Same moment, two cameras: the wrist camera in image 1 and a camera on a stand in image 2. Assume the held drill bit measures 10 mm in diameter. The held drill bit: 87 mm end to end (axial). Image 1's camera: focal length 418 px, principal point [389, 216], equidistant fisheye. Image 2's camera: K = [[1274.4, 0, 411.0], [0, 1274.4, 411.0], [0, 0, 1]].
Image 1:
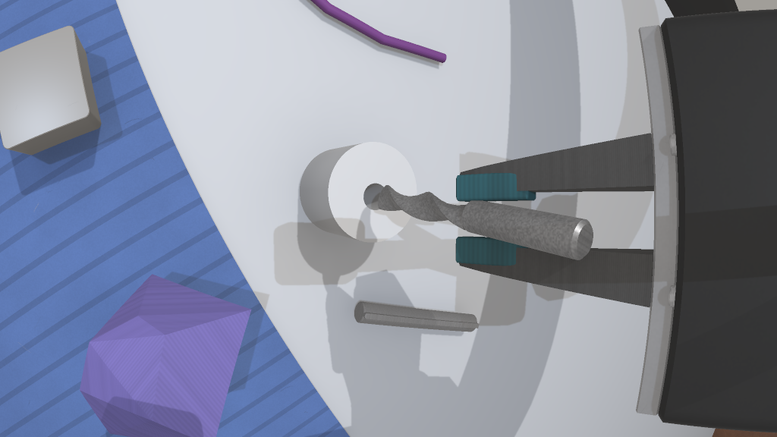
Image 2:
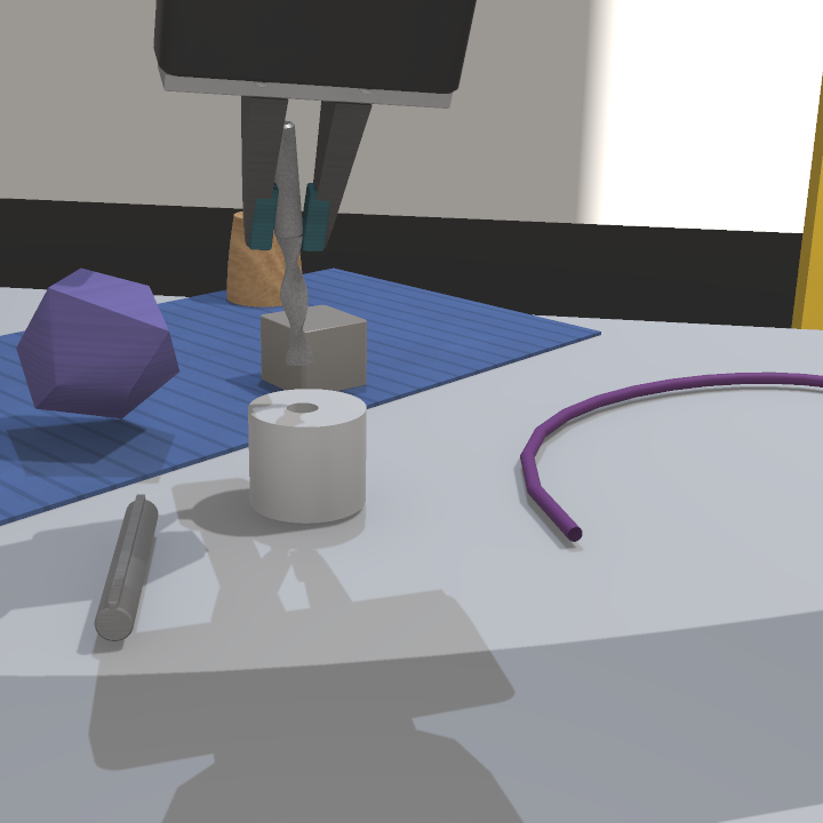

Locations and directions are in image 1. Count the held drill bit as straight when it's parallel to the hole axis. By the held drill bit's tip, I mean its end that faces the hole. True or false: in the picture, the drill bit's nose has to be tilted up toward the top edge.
False

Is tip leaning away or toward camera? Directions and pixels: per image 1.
toward

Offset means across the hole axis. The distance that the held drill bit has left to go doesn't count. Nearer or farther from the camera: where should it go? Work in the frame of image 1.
farther

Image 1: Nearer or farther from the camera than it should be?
nearer

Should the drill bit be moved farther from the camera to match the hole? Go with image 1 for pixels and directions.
Yes
